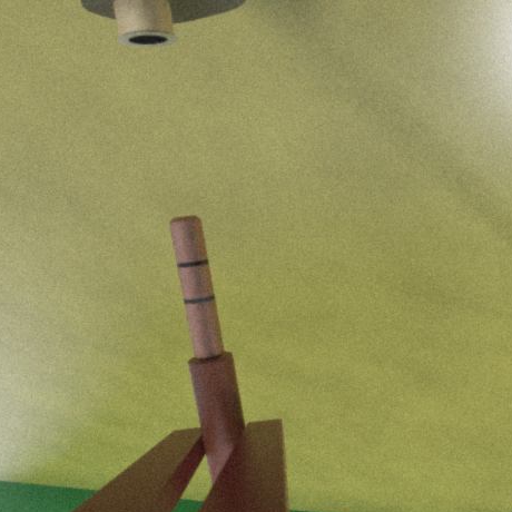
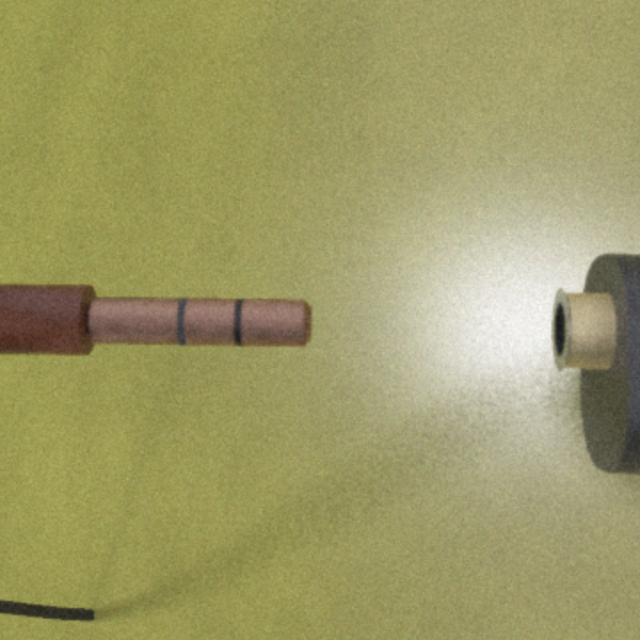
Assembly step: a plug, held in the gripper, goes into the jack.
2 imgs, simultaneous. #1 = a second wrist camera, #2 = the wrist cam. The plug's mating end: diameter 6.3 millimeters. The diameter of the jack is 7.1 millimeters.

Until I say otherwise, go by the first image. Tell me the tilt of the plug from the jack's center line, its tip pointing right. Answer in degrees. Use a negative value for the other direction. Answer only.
-1

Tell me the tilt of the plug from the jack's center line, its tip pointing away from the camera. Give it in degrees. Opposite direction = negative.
1

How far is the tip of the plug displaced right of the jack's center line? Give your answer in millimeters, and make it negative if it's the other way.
1

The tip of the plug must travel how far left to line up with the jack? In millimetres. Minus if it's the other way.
1

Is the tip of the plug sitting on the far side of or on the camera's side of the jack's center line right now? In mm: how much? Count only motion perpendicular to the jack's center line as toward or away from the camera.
0 mm

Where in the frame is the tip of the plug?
(184, 216)

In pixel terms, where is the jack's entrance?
(148, 39)

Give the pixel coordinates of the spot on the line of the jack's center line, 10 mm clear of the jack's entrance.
(158, 96)

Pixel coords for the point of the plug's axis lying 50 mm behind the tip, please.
(226, 443)

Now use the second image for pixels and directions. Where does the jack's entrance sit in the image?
(560, 329)

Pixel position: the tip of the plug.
(311, 323)

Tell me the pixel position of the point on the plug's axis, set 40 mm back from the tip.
(15, 318)

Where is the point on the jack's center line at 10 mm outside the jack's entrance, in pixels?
(483, 326)

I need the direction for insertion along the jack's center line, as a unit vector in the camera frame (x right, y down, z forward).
[1.00, 0.03, -0.05]

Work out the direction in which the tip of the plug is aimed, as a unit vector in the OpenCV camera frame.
[1.00, 0.01, -0.03]

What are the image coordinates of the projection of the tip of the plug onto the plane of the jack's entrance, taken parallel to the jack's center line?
(558, 332)

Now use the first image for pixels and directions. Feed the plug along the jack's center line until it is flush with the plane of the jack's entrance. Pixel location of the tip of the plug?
(153, 40)
